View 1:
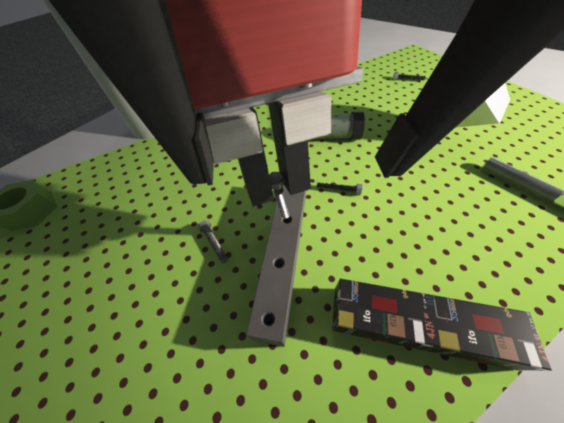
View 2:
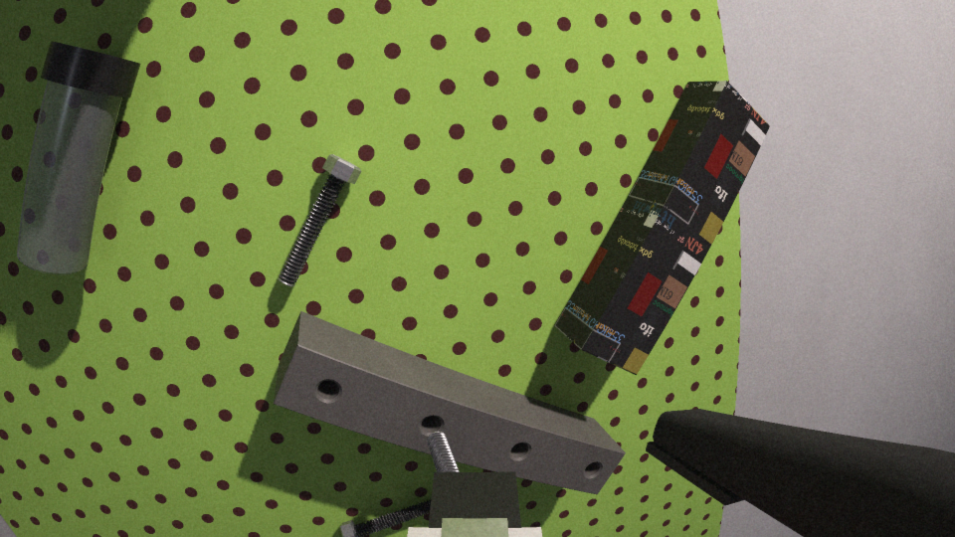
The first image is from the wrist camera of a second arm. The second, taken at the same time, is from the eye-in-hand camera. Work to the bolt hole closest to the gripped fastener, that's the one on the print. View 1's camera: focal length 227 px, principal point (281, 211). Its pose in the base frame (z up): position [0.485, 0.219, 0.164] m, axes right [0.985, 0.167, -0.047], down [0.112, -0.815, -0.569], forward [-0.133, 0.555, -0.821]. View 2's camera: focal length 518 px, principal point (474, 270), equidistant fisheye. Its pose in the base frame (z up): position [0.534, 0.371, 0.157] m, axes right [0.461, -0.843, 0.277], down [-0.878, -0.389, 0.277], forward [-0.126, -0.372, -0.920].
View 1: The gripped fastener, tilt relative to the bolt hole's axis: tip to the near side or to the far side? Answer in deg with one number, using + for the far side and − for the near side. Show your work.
Tip at (285, 215)
30 mm back along its center line: (278, 189)
If it were straight, that would be at (283, 187)
The difference has a component of 1.4 px to the near side
At about 1.29 px/mm, that's 1.4 / 1.29 = 1.1 mm
Its back end leans asin(1.1 / 30) = 2° that way, so its tip points to the far side
Answer: 2

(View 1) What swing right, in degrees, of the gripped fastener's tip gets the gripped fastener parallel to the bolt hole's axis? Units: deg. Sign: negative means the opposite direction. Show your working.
Tip at (285, 215)
30 mm back along its center line: (278, 189)
If it were straight, that would be at (283, 187)
The difference has a component of 5.9 px left
At about 1.69 px/mm, that's 5.9 / 1.69 = 3.5 mm
Its back end leans asin(3.5 / 30) = 7° that way, so its tip points right
Answer: -7

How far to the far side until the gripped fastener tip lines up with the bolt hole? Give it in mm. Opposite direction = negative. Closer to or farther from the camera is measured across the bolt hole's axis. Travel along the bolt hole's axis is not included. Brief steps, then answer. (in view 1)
View 1: tip at (285, 215), bolt hole at (286, 219)
View 2: tip at (436, 438), bolt hole at (431, 425)
Let g be the gap along the axis, d the offset away from view 1's camera, and s the offset to the right in view 1
s ≈ -0.7 mm
In view 1 it looks 2.8 mm out along the axis: 0.54 g + 0.84 d = 2.8
In view 2 it looks 3.9 mm out along the axis: 0.58 g - 0.43 d - 0.69 s = 3.9
Solving: g = 5.7 mm, d = -0.3 mm
Answer: 0.3
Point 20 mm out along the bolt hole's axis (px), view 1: (285, 202)
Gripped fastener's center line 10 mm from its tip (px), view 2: (444, 460)
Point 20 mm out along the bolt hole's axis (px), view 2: (447, 464)
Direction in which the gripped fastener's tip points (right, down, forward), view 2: [-0.28, -0.39, 0.88]
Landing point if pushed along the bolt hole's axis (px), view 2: (432, 427)
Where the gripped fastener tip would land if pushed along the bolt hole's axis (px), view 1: (285, 219)
